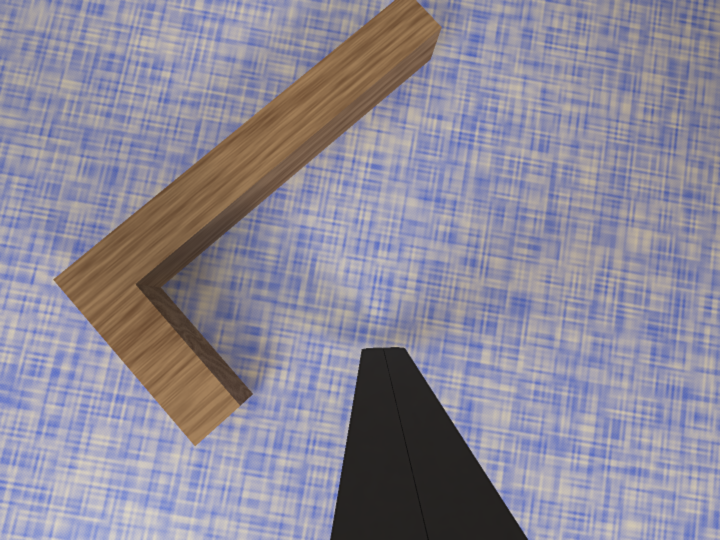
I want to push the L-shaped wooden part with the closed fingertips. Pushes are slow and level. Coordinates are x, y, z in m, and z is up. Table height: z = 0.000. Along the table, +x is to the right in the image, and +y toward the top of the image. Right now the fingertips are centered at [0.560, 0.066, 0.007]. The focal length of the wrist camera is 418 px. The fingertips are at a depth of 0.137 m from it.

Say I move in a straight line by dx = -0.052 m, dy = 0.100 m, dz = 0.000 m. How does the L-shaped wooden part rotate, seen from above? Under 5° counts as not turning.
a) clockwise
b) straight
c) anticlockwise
c
